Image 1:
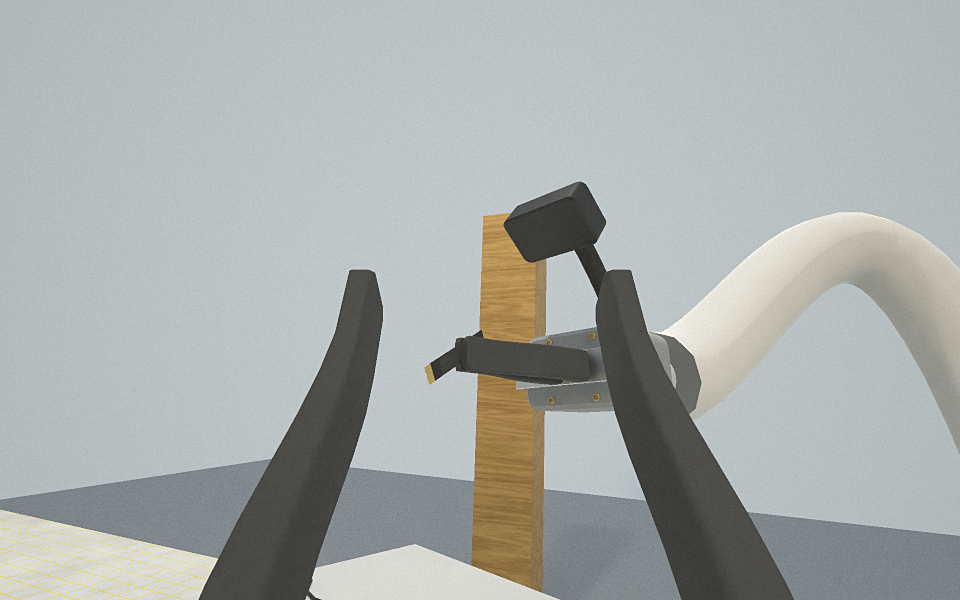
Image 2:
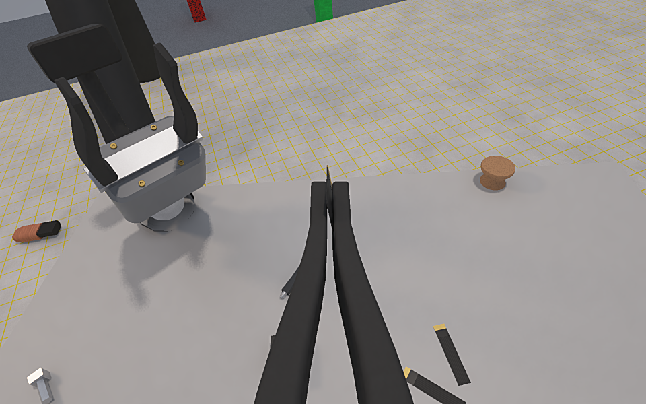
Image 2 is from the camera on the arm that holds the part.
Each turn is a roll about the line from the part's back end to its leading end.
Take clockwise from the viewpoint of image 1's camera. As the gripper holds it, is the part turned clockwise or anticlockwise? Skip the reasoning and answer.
clockwise
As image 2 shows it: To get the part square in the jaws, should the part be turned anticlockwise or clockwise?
clockwise
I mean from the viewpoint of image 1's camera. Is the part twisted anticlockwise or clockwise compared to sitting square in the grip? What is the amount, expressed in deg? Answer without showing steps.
12° clockwise
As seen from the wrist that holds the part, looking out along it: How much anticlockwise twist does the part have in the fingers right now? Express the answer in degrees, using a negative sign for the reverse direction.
12
